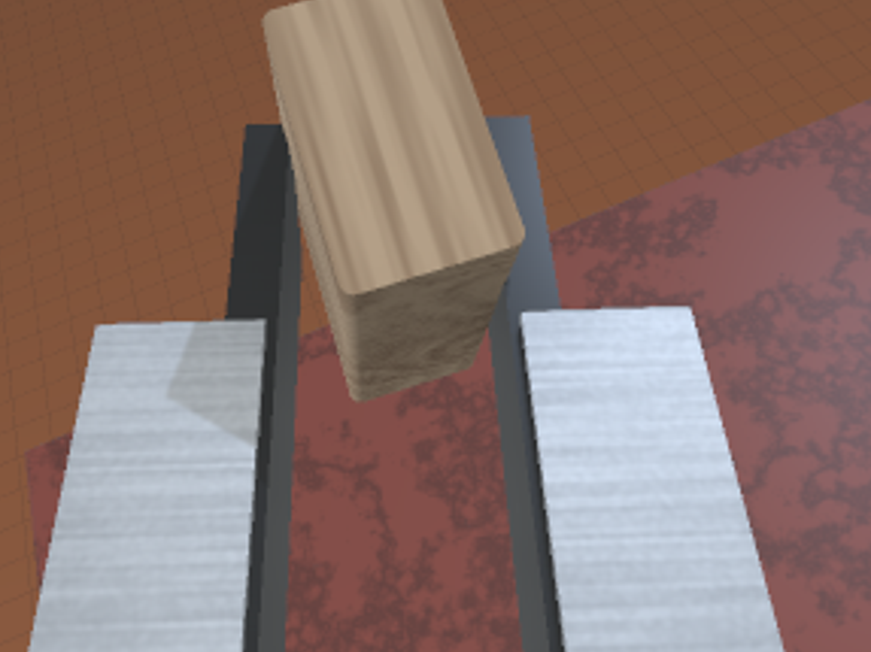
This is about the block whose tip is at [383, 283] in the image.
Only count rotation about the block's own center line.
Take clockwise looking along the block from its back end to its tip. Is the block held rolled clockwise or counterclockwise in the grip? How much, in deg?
counterclockwise, 15°
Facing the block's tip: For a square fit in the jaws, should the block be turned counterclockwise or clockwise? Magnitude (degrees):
counterclockwise, 15°
